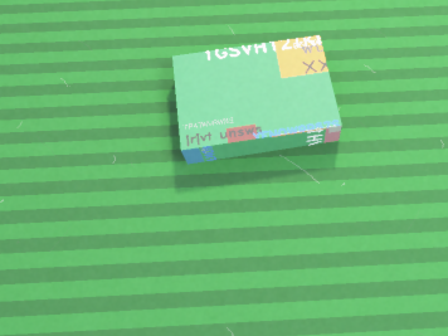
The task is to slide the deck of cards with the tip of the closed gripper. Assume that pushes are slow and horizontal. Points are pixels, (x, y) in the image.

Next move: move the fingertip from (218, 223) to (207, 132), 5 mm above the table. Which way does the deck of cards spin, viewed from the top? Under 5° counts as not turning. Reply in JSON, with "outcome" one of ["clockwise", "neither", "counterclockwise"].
{"outcome": "clockwise"}
